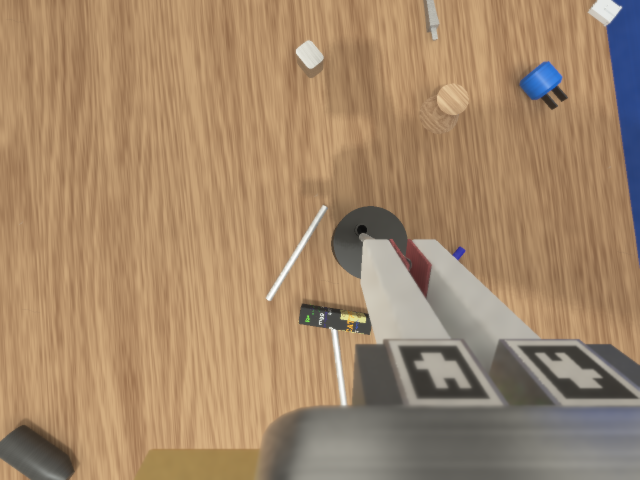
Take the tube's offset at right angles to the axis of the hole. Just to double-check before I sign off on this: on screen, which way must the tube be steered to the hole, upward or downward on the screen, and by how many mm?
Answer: Upward, 6.0 mm
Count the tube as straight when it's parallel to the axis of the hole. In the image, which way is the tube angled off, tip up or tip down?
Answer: Tip up
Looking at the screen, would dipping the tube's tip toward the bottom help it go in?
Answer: Yes
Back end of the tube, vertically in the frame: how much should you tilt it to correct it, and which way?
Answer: 8.0°, up
